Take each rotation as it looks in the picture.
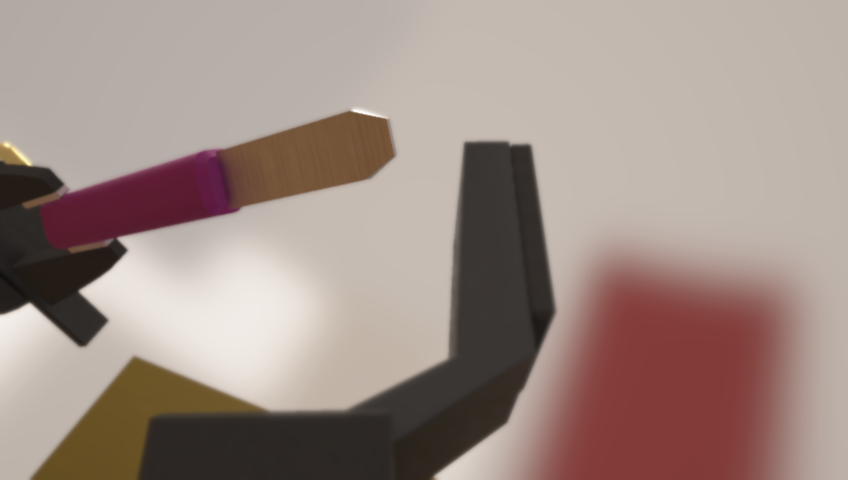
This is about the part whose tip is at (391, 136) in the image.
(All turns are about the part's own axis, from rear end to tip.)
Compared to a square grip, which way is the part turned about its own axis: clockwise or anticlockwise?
clockwise
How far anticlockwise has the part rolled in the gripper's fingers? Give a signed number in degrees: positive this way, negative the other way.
-32
